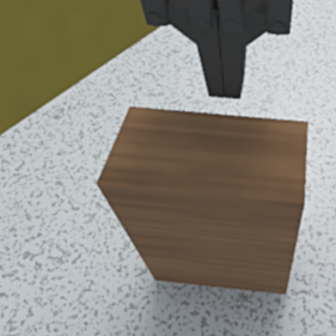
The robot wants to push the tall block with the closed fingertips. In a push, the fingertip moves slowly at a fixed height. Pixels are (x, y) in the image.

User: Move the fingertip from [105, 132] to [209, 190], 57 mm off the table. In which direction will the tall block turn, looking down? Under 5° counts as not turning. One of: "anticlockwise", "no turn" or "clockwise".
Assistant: no turn
